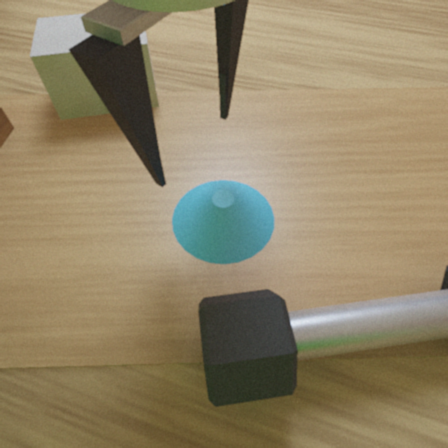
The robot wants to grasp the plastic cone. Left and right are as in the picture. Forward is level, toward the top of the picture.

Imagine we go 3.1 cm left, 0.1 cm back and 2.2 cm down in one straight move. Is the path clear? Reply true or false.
true
